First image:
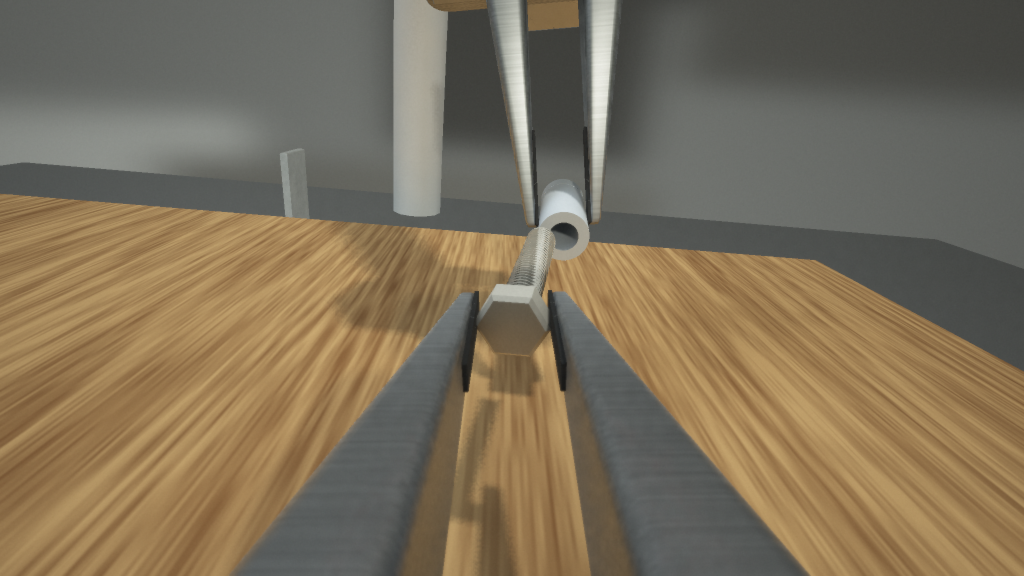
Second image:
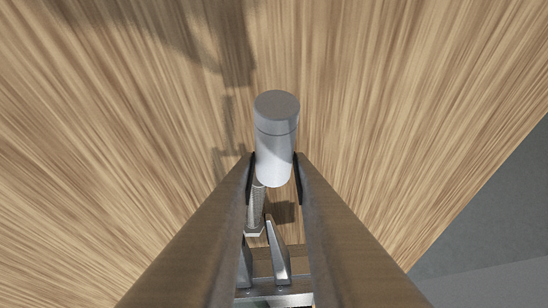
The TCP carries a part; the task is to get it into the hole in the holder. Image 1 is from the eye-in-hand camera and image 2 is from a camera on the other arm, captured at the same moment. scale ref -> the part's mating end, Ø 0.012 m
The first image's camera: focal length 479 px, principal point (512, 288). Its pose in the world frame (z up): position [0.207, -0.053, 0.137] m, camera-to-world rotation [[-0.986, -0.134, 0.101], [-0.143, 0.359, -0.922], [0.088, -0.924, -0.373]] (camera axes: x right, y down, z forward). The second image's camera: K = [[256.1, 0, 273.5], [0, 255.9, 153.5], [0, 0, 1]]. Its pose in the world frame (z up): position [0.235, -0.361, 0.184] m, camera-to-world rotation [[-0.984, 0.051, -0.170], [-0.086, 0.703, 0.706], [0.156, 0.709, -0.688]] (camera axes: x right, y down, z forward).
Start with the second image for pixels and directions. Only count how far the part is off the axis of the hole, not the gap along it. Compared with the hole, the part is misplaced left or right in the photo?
Left

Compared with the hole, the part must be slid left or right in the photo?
Right

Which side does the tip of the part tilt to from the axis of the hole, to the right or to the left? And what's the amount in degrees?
5° right

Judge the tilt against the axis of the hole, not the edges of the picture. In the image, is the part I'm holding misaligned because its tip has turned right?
Yes

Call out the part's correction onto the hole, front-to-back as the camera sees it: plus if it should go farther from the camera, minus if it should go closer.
+1.0 mm

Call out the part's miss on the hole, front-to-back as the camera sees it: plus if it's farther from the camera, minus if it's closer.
-1.0 mm

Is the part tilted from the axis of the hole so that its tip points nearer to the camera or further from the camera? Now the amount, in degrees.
1° further

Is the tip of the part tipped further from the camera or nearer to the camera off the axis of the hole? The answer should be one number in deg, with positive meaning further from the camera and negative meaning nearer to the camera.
1

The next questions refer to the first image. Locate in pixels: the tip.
(541, 240)

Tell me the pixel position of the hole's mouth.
(563, 236)

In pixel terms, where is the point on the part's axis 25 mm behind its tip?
(532, 265)

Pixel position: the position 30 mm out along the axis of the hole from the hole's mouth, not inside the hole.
(564, 266)

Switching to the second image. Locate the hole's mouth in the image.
(273, 172)

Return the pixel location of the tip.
(258, 179)

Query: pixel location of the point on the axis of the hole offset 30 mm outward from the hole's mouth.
(271, 197)

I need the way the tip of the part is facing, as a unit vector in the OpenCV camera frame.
[0.12, -0.64, -0.76]

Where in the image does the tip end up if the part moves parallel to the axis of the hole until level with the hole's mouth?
(258, 173)

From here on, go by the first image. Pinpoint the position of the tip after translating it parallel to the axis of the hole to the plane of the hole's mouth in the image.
(541, 235)

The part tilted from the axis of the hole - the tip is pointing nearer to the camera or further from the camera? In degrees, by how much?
1° further
